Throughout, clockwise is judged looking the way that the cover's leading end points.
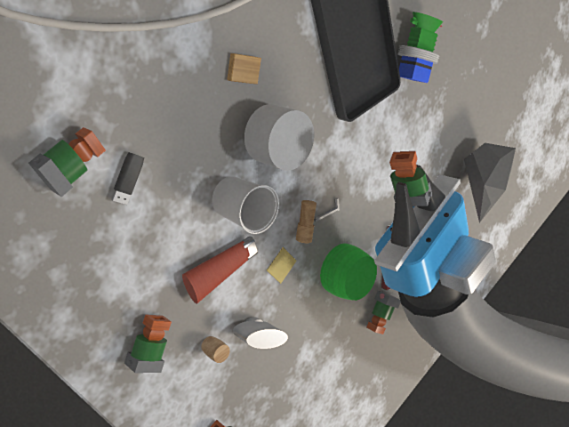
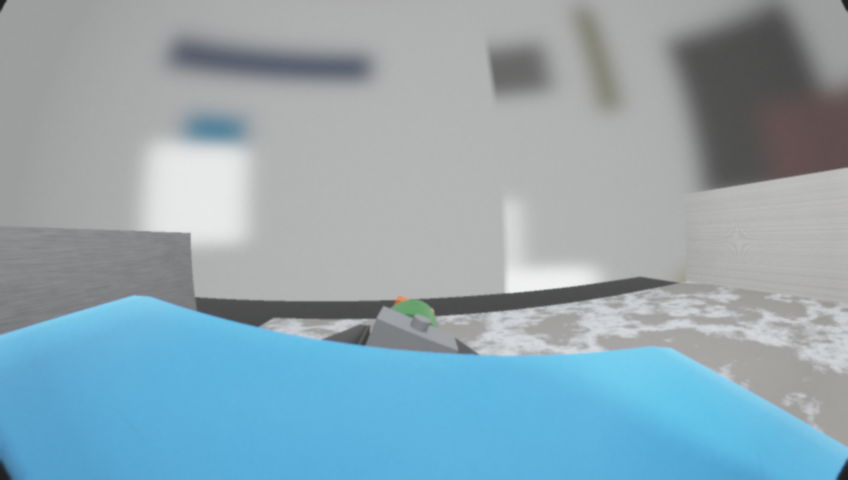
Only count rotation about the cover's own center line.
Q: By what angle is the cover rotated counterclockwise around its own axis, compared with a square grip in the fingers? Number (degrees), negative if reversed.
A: -18
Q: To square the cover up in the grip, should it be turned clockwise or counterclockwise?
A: counterclockwise
